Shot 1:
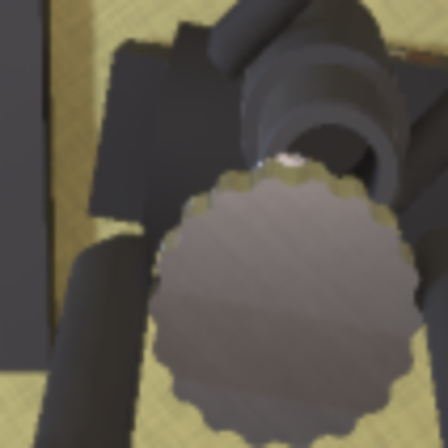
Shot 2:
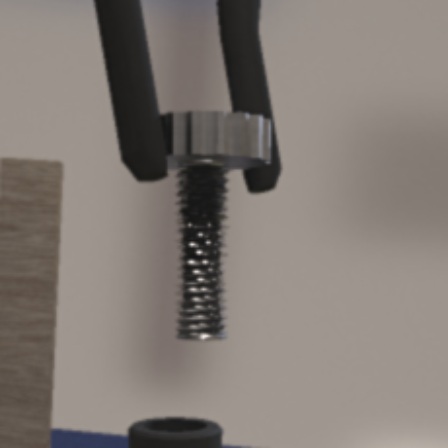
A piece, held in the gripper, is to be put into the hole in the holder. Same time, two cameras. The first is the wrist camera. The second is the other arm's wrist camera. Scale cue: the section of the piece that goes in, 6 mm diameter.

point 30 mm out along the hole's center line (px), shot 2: x=175, y=142
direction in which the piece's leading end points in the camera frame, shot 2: [0.00, 0.98, 0.18]
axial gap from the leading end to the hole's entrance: 10 mm
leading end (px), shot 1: x=284, y=198
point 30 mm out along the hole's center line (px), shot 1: x=346, y=316

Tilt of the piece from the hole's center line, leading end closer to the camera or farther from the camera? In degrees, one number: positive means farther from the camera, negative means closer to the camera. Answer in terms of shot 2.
0.0
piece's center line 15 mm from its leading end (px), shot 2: x=202, y=198
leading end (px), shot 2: x=201, y=338
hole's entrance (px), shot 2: x=175, y=425

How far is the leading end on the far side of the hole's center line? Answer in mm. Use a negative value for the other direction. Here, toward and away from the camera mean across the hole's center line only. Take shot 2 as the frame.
2

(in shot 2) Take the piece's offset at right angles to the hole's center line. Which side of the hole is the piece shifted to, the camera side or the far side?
The far side, 2 mm.
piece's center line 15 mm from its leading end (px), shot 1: x=285, y=269
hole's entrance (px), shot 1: x=330, y=173
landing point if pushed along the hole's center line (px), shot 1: x=284, y=162

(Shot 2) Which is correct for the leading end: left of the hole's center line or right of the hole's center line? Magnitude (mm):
3 mm right

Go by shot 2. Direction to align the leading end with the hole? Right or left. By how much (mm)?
3 mm left
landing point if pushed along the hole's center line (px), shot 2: x=200, y=422
